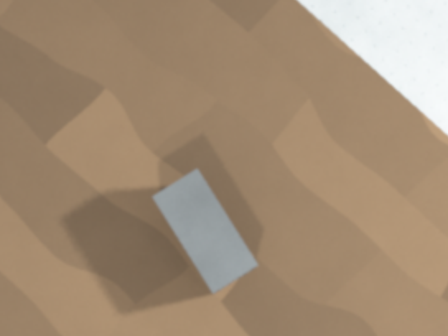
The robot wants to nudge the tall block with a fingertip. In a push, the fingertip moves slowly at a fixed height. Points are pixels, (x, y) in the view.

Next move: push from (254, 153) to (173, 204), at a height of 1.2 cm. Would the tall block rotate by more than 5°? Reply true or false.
true
